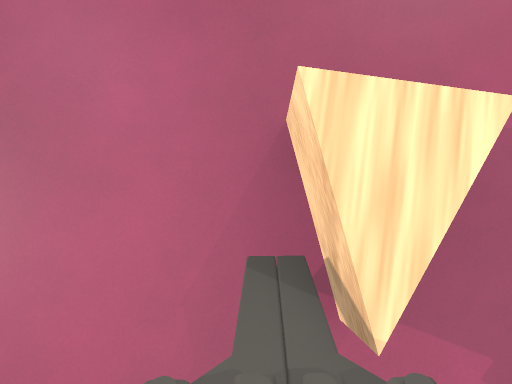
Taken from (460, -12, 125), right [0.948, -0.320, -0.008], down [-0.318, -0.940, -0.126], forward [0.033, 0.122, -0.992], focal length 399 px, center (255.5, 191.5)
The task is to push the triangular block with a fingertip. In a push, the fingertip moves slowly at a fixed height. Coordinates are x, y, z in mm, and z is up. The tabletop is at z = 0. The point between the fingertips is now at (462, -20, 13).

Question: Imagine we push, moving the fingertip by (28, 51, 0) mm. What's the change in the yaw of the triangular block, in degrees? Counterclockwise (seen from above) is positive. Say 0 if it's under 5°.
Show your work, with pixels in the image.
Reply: The push goes from (275, 271) to (308, 75).
In the image, it goes mostly up.
The center of mass is at (372, 181). Projected to the push's height, it's at (365, 185).
The push's line passes left of the center of mass.
Pushing up, left of the center of mass, turns it clockwise.
Answer: -9
